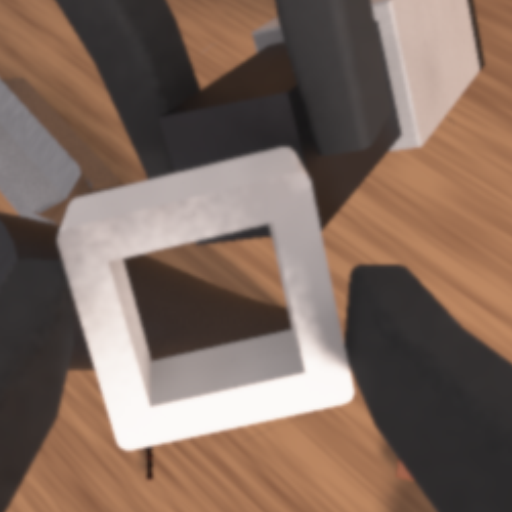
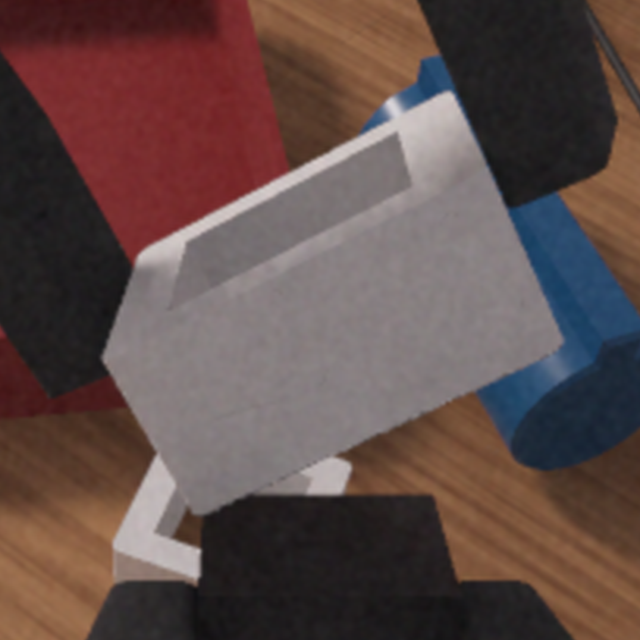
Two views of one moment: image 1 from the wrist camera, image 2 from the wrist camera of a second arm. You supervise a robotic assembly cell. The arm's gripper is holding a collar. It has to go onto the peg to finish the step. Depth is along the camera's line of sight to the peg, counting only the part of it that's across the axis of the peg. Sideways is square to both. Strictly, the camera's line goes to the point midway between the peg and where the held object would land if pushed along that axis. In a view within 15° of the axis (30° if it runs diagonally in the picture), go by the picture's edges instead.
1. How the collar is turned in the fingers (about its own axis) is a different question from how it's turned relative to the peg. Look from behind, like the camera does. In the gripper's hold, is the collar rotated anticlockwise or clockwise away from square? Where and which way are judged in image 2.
It's rotated anticlockwise by 15 degrees.
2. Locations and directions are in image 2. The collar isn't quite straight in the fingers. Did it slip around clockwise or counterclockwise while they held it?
It slipped around counterclockwise, 15 degrees.
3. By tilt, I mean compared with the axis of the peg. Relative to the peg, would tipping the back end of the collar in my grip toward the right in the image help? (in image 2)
Yes
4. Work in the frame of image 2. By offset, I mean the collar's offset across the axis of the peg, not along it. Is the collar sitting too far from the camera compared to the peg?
Yes
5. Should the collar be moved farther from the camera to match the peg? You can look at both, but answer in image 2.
No
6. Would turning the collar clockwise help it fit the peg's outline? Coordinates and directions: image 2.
No.
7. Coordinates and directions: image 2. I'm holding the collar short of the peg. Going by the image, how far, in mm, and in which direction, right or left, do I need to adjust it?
3.7 mm, left
